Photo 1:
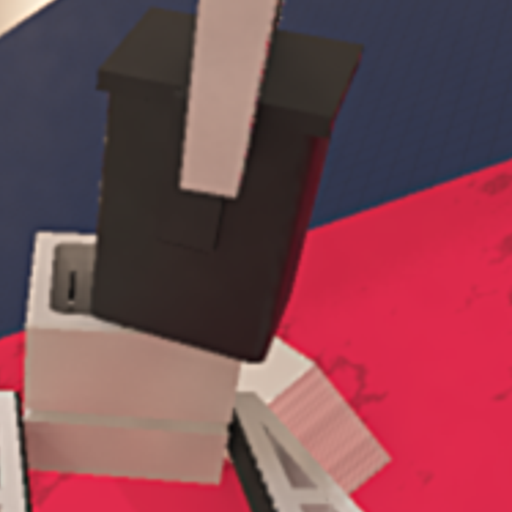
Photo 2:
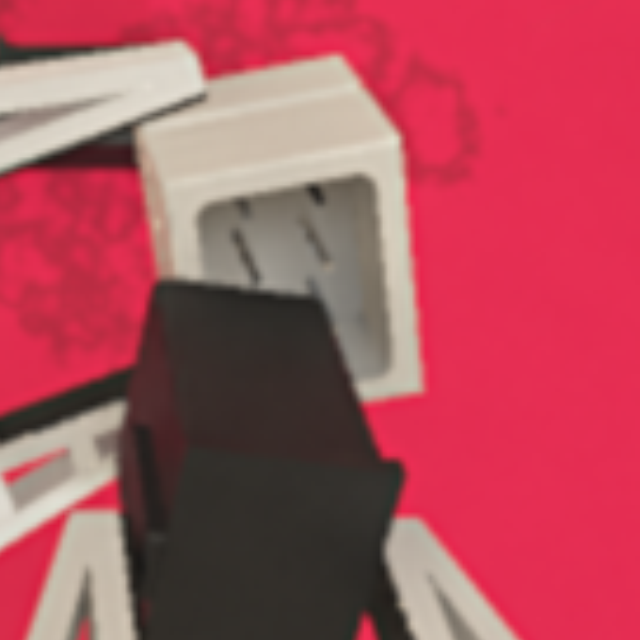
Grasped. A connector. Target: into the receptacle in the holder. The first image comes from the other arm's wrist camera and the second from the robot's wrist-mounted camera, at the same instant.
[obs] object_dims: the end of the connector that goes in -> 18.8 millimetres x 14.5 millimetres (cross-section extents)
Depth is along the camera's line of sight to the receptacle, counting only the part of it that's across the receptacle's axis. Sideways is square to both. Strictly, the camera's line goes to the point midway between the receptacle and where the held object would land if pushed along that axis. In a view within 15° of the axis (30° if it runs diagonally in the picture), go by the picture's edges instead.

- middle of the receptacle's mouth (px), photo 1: (134, 280)
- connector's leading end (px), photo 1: (191, 303)
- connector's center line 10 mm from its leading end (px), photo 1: (204, 226)
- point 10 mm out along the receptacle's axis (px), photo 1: (142, 205)
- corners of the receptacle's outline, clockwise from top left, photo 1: (54, 241), (214, 250), (223, 324), (47, 313)
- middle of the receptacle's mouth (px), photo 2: (296, 292)
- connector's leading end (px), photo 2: (217, 385)
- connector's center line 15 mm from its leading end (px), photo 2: (239, 480)
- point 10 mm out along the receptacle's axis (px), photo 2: (322, 346)
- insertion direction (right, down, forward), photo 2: [-0.03, -0.45, 0.89]
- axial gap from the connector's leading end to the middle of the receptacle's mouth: 2.8 mm
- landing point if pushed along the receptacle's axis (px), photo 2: (211, 369)
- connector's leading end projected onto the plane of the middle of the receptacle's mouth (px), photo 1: (188, 324)
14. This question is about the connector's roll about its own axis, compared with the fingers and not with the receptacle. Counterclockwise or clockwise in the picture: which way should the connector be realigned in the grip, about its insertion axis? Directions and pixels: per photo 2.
counterclockwise
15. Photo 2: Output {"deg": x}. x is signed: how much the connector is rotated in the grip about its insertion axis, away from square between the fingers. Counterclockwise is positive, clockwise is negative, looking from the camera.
{"deg": -7}
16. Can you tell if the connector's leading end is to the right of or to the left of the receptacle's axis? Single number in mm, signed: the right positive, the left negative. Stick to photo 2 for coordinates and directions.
-8.9
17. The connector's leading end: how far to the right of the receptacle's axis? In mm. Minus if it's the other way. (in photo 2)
-8.9
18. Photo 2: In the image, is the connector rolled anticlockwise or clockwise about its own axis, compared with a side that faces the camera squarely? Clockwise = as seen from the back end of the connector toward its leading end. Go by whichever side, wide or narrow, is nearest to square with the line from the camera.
clockwise
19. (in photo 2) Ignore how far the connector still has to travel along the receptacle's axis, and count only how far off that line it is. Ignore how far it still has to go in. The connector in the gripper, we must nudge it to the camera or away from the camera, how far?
To the camera, 3.9 mm.
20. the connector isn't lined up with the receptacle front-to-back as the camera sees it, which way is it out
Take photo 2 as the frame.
back, away from the camera
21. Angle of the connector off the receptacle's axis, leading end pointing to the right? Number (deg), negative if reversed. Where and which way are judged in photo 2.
3
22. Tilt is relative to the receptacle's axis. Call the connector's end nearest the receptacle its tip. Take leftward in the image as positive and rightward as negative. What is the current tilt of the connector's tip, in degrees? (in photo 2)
-3°
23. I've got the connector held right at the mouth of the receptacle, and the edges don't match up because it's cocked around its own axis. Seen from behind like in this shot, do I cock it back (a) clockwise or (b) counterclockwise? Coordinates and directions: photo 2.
b
